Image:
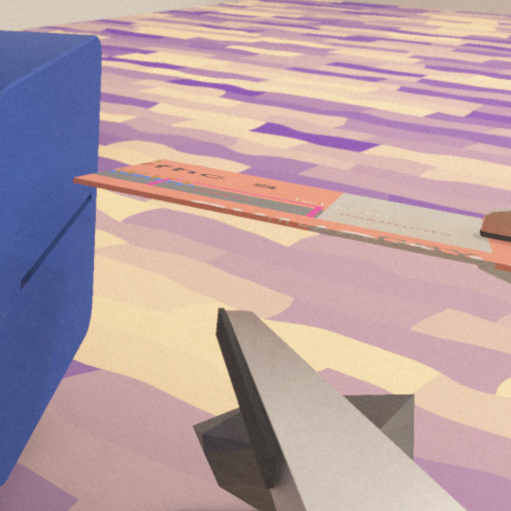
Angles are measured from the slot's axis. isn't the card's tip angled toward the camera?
no
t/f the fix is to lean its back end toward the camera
false
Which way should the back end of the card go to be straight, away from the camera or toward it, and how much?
Away from the camera, 7 degrees.
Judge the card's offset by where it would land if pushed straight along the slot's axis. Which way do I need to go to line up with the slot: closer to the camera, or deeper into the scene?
Deeper into the scene.
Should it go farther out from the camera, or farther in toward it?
Farther out from the camera, 3.3 mm.
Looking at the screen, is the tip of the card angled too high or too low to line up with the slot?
Too high
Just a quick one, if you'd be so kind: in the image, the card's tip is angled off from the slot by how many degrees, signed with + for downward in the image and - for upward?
-6°
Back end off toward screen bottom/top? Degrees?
Toward screen bottom, 6°
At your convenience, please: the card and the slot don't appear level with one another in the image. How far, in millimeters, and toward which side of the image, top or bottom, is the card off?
Toward the top, 14.1 mm
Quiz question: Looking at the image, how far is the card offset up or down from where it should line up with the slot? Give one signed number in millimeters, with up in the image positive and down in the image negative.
+14.1 mm
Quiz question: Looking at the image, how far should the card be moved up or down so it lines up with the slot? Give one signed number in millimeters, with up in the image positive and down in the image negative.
-14.1 mm
